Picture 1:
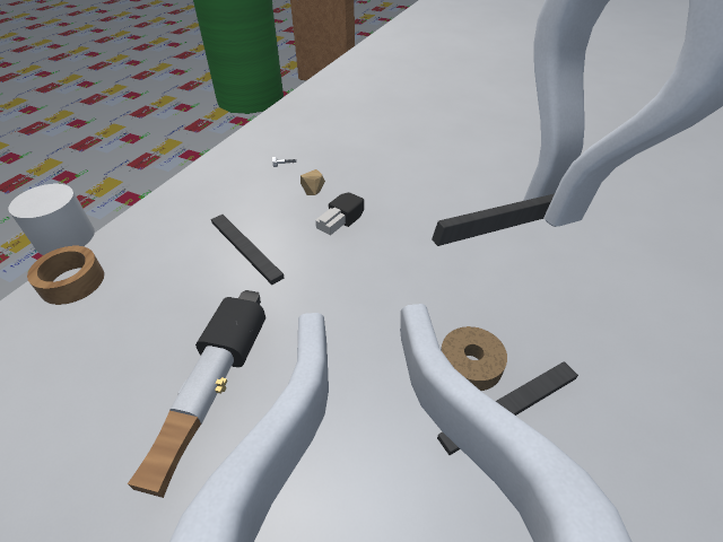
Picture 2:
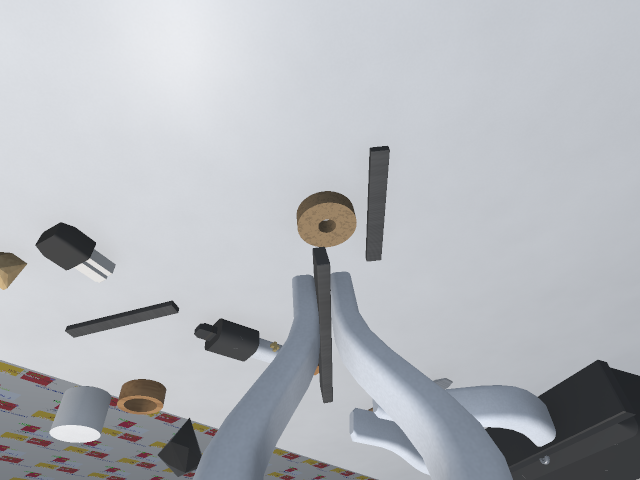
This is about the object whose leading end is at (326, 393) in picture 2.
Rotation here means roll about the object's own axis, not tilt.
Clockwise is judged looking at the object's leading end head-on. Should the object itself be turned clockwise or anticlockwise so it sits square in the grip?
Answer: anticlockwise

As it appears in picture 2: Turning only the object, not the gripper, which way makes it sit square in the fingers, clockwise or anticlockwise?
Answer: clockwise
